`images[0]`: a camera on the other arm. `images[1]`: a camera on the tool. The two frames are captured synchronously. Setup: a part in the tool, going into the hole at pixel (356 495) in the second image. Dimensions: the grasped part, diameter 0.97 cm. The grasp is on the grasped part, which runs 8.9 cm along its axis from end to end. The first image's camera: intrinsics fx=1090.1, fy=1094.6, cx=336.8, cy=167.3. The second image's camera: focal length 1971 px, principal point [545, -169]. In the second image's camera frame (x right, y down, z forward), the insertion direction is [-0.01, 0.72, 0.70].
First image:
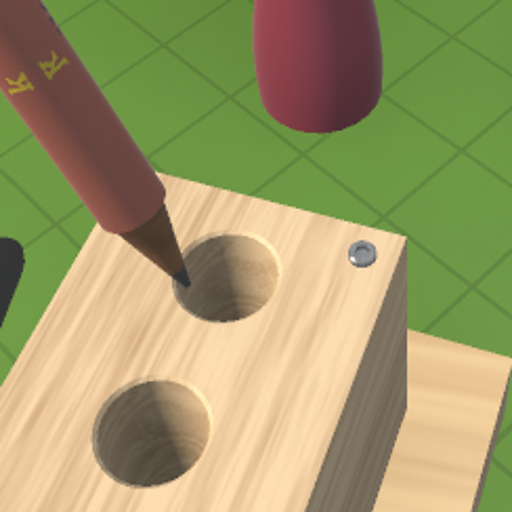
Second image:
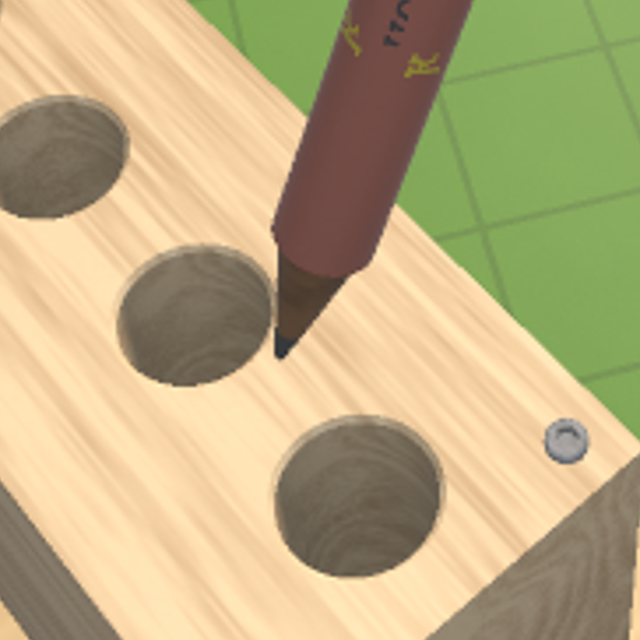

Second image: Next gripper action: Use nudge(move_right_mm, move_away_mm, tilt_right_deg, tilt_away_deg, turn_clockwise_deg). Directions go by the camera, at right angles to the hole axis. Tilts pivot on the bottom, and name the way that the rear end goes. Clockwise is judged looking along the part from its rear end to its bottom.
nudge(5.3, -8.8, -20, -8, 0)

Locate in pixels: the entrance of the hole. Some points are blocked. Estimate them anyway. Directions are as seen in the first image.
[226, 274]

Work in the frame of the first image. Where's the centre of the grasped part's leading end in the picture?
[187, 285]

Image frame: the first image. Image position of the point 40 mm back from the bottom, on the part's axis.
[36, 67]

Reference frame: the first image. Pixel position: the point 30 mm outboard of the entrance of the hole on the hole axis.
[198, 152]

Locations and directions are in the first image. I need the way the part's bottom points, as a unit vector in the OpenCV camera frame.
[0.36, 0.71, 0.61]

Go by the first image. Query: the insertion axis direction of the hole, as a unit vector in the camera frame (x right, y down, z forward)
[0.05, 0.62, 0.78]

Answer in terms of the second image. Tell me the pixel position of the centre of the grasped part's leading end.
[279, 356]

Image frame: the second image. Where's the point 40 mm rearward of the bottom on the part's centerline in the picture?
[397, 38]

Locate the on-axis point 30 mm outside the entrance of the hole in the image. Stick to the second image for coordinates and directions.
[335, 326]

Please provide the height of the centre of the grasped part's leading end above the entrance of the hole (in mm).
12.6 mm

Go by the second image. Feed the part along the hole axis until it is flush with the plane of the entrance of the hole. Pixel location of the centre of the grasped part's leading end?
[290, 424]

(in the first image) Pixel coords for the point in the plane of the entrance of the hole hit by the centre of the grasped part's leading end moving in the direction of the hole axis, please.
[201, 330]

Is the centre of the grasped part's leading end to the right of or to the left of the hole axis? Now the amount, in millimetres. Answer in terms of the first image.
left, 5.9 mm
